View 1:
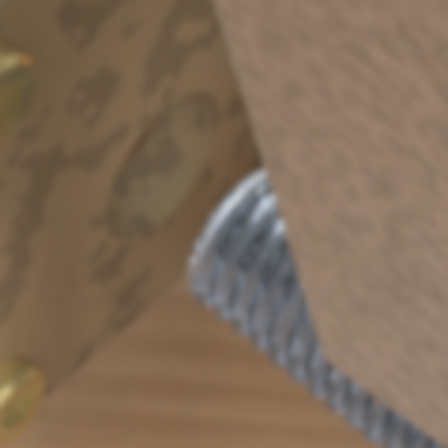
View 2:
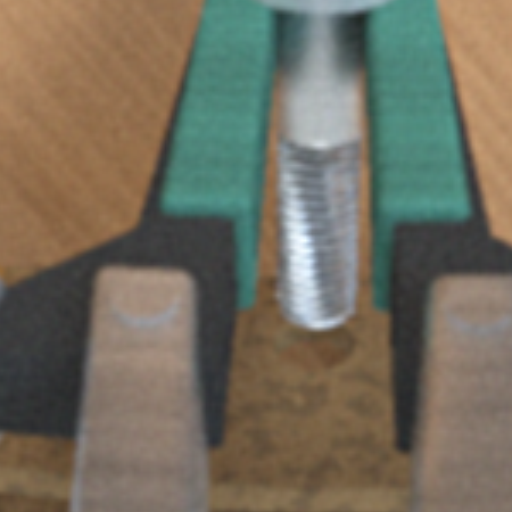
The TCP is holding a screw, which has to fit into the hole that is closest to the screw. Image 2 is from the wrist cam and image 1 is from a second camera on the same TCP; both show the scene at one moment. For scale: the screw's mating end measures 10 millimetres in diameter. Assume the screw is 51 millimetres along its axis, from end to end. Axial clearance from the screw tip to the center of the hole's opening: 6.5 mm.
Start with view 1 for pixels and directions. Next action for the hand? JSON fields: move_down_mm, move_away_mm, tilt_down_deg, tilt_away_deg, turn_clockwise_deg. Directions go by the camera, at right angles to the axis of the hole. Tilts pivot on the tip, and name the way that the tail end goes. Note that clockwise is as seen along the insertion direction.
{"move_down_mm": -0.2, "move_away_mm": 0.2, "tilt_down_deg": 0, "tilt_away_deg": 0, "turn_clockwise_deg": 0}
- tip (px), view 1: (235, 230)
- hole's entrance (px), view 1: (162, 166)
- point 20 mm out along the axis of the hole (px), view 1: (398, 357)
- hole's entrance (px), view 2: (313, 342)
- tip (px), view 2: (316, 304)
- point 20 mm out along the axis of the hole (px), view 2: (315, 217)
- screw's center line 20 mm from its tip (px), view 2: (318, 172)
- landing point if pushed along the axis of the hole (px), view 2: (315, 342)
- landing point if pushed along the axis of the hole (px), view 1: (159, 169)

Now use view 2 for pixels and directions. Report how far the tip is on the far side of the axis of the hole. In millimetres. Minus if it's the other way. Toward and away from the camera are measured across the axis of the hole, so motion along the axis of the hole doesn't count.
0
